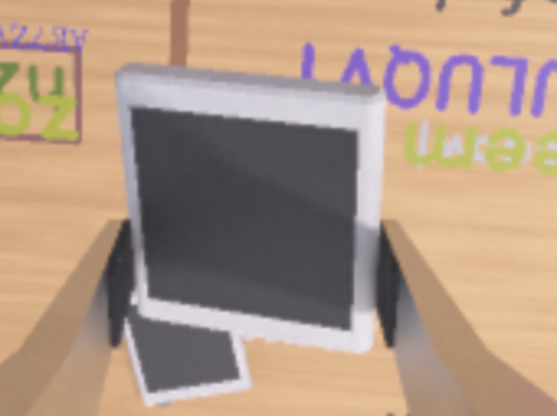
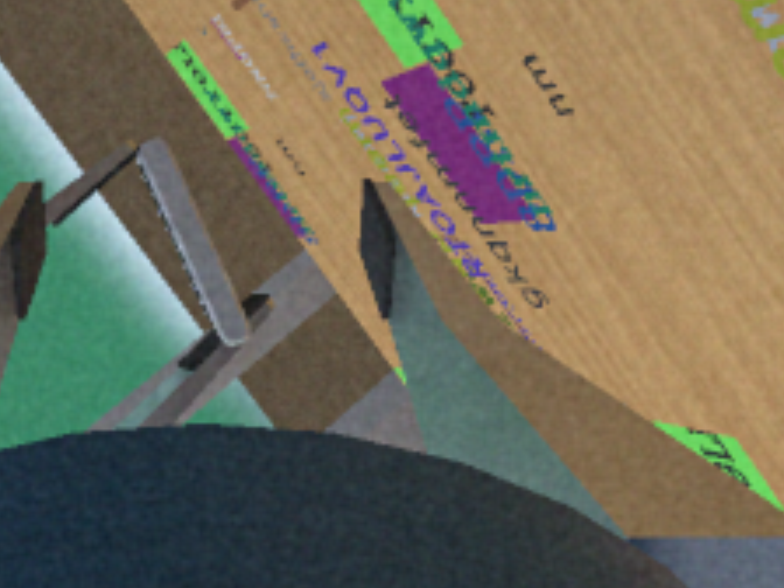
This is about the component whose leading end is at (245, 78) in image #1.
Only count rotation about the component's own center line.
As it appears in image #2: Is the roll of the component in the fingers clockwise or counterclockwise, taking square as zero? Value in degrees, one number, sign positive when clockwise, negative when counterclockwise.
+17
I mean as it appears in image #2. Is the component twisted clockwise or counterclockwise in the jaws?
Clockwise
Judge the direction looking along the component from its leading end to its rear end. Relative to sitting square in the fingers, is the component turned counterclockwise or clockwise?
Clockwise
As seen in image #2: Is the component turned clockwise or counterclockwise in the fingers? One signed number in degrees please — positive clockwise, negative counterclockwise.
+17
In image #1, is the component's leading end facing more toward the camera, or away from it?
Toward
